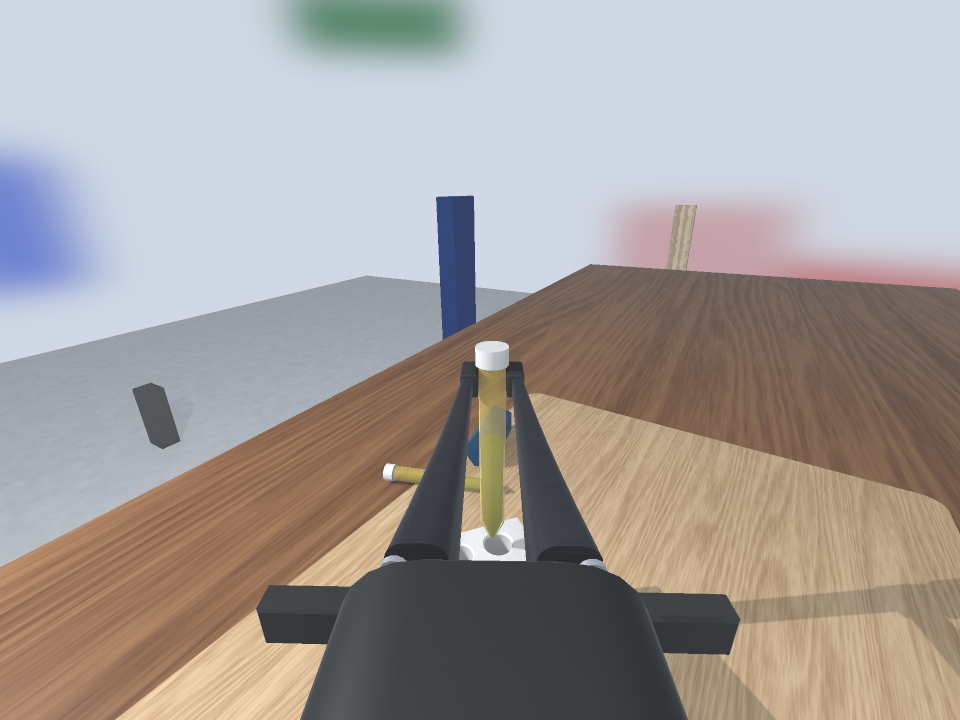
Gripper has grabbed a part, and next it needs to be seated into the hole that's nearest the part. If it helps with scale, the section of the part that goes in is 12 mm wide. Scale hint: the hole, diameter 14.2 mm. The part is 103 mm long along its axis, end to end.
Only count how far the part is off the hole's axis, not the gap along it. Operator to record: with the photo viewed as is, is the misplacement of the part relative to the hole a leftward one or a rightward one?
Leftward
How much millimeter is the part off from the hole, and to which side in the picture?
3.1 mm to the left
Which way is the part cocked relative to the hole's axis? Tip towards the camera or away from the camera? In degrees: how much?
0°
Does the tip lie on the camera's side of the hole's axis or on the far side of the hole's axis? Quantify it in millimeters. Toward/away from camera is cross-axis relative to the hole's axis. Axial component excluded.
2.2 mm to the camera's side
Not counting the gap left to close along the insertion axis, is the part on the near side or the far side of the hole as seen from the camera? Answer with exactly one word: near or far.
near
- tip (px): (492, 536)
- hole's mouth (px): (498, 543)
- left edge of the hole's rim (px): (484, 542)
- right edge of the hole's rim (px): (512, 543)
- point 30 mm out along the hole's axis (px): (498, 496)
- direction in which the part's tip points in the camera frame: [0.02, 0.93, 0.37]
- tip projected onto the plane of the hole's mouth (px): (492, 546)
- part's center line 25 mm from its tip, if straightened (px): (492, 496)
